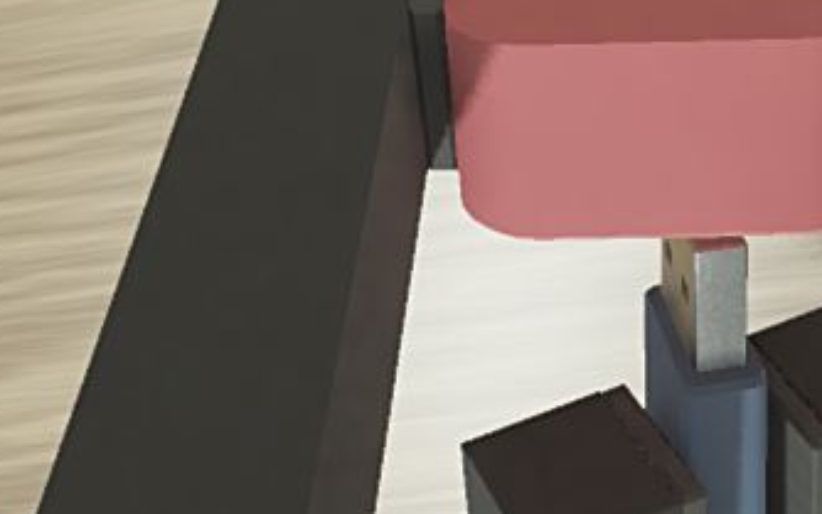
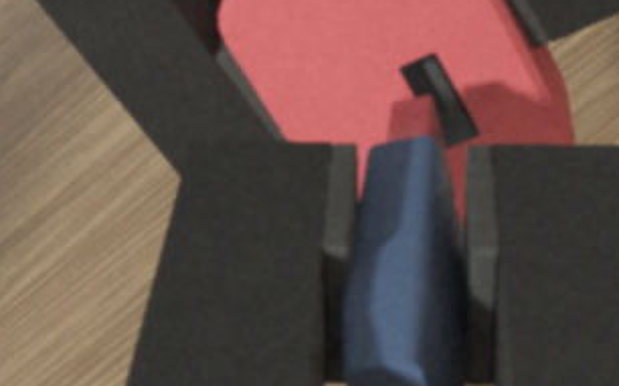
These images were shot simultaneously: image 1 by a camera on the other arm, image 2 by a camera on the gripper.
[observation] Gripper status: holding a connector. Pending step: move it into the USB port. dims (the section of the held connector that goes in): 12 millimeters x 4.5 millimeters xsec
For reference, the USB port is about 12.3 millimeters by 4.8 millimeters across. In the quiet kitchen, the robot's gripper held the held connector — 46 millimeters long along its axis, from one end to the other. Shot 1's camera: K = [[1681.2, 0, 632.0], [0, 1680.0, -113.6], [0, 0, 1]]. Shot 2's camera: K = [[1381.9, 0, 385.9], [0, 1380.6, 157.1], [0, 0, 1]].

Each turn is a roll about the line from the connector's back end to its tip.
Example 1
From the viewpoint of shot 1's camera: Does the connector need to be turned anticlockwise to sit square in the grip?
Yes
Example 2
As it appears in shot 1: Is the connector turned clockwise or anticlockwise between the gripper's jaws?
Clockwise
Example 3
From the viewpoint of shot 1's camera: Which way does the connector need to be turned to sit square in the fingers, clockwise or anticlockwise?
Anticlockwise
